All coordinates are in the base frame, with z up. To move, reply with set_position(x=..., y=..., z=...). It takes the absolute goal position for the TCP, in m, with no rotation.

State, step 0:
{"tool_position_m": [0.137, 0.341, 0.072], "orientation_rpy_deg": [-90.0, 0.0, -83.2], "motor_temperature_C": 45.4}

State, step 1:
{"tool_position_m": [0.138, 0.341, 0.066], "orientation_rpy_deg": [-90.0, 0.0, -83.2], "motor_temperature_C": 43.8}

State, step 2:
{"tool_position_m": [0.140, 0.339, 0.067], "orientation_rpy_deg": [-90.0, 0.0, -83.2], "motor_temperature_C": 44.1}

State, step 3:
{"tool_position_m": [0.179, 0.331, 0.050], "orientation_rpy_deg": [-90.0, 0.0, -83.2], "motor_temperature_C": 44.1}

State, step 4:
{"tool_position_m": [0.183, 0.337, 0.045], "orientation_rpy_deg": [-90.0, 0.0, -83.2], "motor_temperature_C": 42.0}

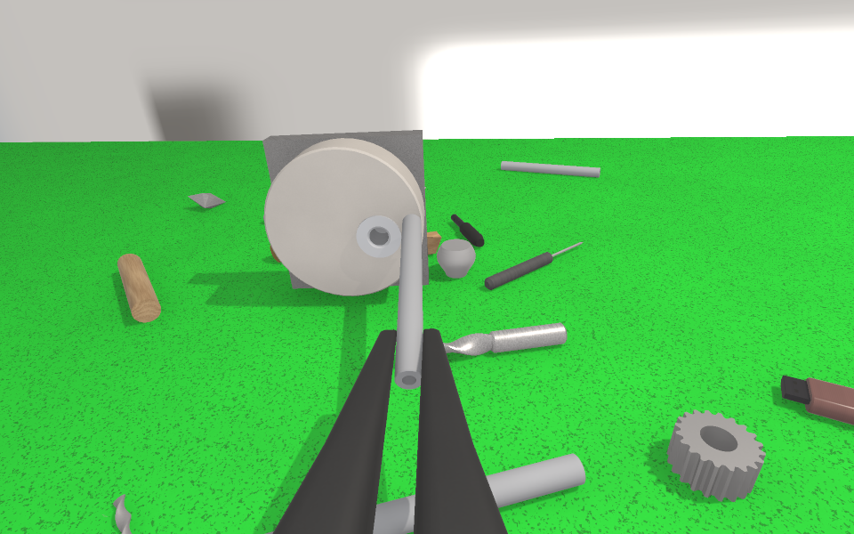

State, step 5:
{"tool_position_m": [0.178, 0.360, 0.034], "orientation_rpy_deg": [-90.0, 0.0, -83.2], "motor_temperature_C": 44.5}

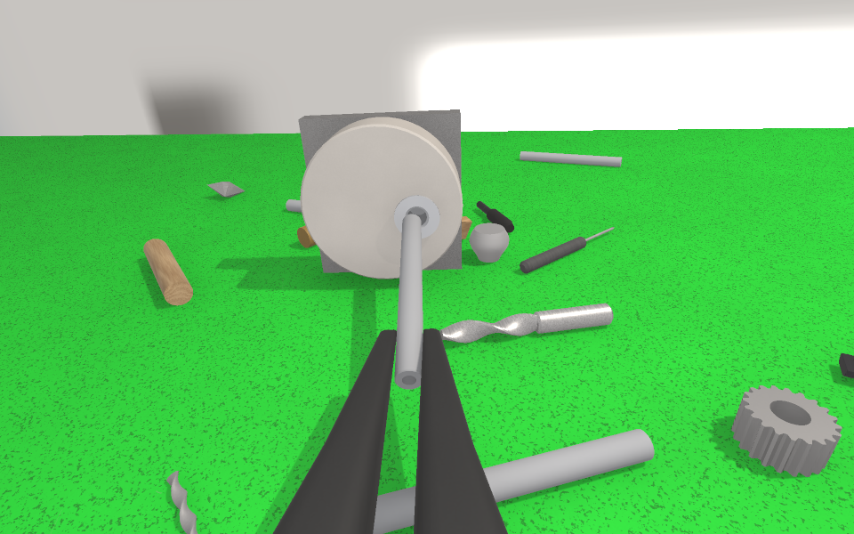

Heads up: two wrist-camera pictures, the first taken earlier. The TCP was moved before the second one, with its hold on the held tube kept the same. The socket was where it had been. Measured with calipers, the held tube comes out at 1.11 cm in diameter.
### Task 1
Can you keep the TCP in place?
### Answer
set_position(x=0.178, y=0.360, z=0.034)
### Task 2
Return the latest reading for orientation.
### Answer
[-90.0, 0.0, -83.2]
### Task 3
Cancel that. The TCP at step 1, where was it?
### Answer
[0.138, 0.341, 0.066]
